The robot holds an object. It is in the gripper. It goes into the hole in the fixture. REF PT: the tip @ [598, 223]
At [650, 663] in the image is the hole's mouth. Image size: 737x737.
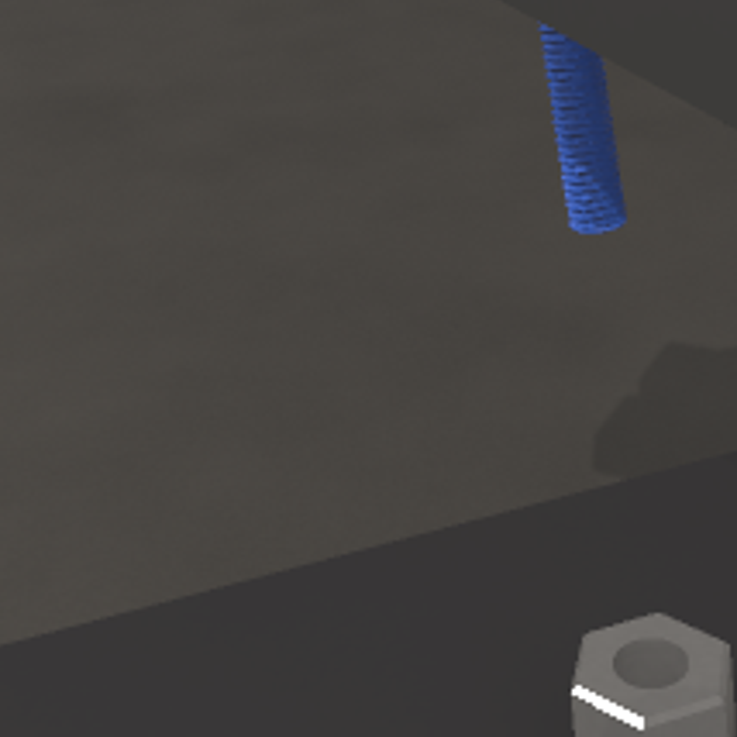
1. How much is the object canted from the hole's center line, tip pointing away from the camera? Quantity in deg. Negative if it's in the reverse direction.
-2
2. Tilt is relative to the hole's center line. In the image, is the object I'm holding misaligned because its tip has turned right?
Yes
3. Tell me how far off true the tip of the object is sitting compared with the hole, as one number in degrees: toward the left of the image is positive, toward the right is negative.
-3°
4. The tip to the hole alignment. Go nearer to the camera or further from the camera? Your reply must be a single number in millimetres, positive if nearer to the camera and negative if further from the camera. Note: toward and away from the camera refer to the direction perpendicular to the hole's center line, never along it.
4
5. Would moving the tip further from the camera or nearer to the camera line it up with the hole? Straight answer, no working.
Nearer
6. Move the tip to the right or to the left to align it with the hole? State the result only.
Right
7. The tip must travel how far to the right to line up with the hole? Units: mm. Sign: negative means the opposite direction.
1
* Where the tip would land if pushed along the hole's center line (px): [634, 627]
